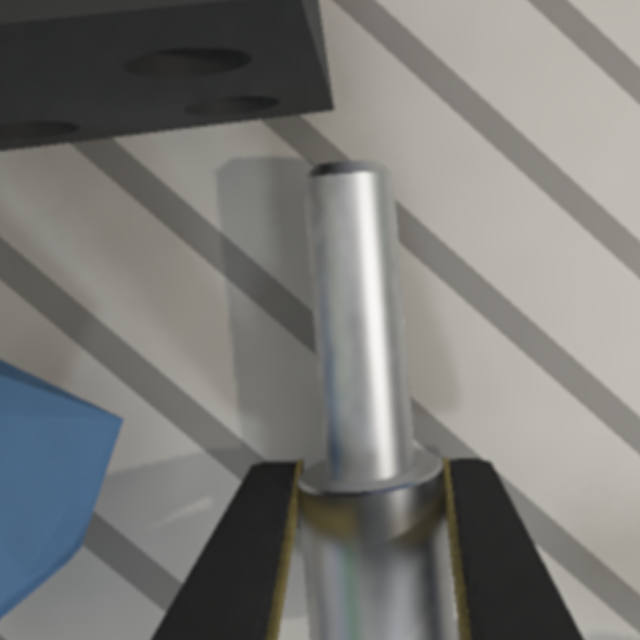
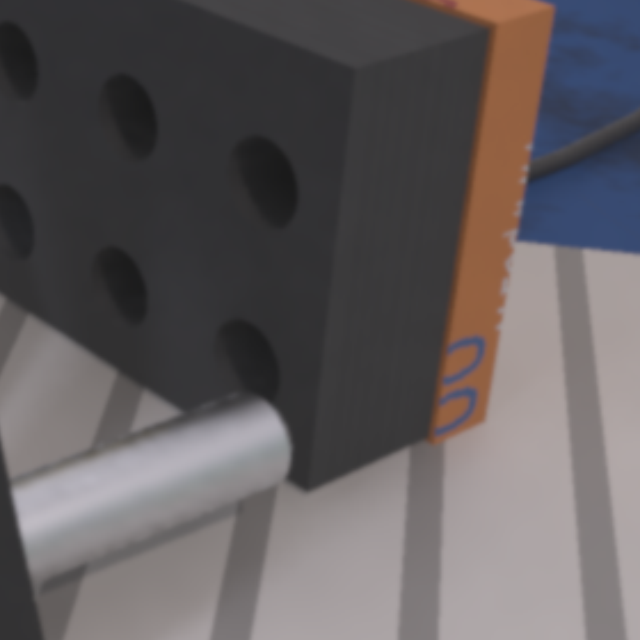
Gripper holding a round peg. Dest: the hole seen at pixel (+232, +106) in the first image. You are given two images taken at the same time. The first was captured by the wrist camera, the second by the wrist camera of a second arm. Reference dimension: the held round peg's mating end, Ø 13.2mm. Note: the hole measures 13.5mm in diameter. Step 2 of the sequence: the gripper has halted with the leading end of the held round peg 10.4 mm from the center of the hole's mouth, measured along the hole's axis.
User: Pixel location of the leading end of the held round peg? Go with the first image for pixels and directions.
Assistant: (347,163)
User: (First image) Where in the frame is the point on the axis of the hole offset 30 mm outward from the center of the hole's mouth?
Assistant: (261,310)
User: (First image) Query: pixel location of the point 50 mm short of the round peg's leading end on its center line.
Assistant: (373,499)
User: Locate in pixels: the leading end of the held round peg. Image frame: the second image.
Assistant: (267,434)
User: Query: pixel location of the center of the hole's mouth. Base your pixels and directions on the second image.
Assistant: (246,363)
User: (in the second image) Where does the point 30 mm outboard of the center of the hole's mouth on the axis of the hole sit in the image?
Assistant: (82,428)
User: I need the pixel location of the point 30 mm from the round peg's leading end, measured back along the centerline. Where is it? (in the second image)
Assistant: (83,506)
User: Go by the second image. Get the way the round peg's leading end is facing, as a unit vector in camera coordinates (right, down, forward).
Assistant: [0.86, -0.27, 0.43]
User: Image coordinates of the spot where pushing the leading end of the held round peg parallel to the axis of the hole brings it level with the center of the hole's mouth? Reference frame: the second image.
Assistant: (323,410)
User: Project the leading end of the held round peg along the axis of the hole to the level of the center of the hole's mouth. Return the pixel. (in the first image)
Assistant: (337,93)
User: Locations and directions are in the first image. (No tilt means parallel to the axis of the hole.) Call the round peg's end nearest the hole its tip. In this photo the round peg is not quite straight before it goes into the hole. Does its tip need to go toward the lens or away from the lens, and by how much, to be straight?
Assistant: Away from the lens, 2°
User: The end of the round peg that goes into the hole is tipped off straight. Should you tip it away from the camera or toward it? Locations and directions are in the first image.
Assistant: away
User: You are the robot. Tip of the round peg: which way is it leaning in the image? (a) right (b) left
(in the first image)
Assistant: a
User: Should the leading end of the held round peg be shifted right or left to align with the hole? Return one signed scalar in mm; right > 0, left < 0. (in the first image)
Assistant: -15
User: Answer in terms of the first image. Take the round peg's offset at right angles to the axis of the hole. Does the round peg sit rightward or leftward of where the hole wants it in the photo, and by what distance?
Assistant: Rightward, 15 mm
